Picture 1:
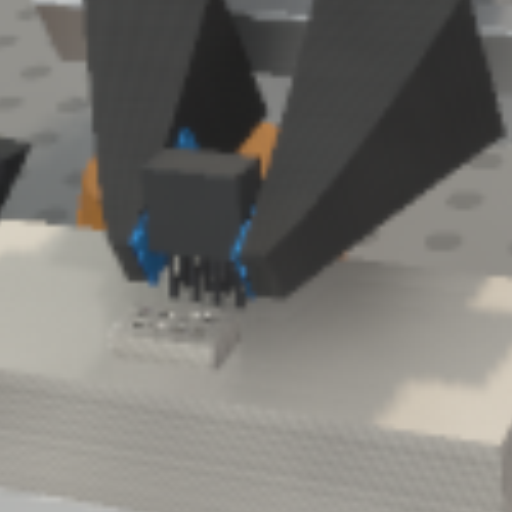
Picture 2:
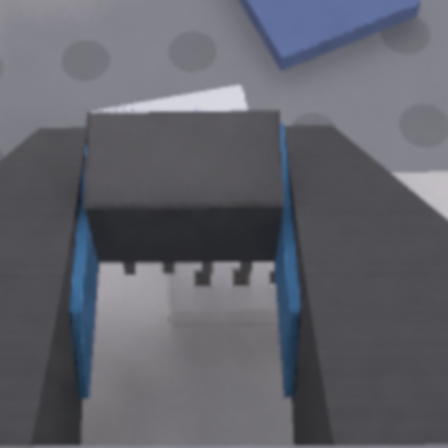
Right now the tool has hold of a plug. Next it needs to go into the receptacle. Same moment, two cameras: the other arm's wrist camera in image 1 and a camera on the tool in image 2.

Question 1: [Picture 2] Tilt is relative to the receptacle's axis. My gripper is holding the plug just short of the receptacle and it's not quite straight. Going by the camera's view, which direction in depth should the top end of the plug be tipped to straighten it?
Away from the camera
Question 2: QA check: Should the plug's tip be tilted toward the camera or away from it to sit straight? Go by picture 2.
The tip should be tilted 6° toward the camera.
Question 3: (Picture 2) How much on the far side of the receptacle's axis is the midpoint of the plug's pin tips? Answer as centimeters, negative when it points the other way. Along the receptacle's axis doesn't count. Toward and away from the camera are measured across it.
-0.13
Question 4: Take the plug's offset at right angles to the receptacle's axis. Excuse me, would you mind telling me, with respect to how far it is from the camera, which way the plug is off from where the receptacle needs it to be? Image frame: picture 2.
Too near the camera
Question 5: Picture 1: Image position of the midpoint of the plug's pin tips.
(213, 297)
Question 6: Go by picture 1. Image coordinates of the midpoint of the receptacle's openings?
(173, 321)
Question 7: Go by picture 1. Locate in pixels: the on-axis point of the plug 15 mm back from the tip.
(204, 202)
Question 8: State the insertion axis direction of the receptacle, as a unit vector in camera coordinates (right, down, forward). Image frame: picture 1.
[0.16, 0.81, 0.56]
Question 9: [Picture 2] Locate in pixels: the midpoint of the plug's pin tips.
(188, 250)
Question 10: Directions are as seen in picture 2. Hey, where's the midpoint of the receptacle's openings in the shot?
(258, 260)
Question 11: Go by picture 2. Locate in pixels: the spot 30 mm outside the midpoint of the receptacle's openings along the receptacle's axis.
(273, 88)
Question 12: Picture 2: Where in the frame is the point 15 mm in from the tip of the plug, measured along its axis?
(184, 188)
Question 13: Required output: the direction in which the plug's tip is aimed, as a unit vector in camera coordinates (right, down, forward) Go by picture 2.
[0.03, 0.38, 0.92]
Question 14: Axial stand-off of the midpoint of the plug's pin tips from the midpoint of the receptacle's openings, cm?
0.44 cm
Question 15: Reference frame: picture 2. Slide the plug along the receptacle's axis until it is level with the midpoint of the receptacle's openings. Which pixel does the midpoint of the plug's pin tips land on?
(188, 270)
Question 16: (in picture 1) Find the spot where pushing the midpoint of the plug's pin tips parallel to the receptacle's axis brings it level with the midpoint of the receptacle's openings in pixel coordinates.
(217, 323)
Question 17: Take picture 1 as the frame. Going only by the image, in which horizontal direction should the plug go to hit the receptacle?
Leftward
